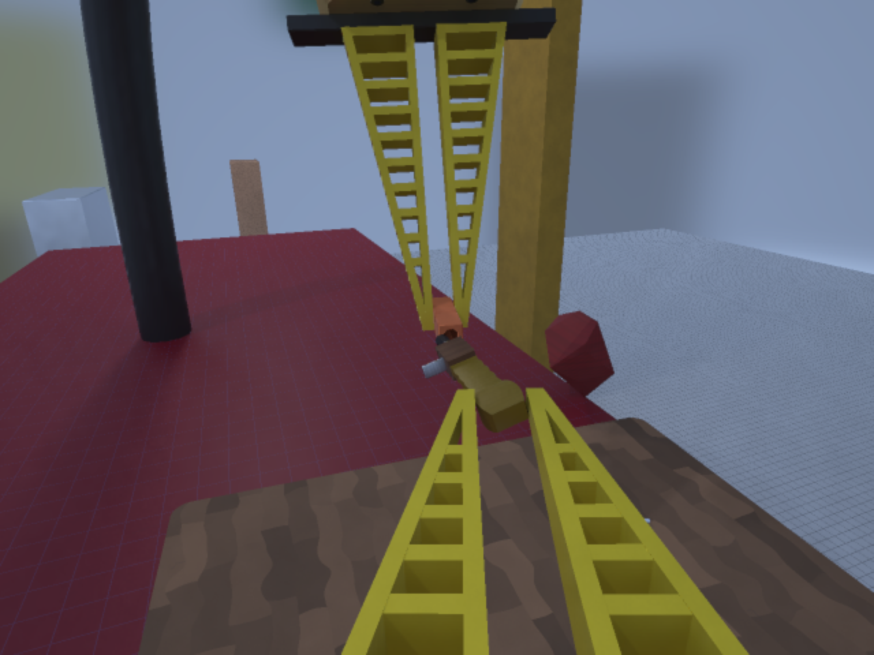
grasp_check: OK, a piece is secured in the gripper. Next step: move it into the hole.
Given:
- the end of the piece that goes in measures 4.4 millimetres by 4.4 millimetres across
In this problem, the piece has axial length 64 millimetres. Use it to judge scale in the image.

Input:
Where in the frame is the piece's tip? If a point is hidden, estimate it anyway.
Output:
(441, 340)

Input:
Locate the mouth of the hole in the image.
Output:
(450, 335)

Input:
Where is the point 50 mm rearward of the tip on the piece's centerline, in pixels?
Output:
(490, 394)

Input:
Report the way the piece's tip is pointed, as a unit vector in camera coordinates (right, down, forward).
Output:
[-0.25, -0.26, 0.93]

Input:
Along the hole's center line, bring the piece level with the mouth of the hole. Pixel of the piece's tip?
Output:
(440, 338)

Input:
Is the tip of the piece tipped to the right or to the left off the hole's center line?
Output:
Left

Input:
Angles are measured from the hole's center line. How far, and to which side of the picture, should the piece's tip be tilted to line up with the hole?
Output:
10° to the right
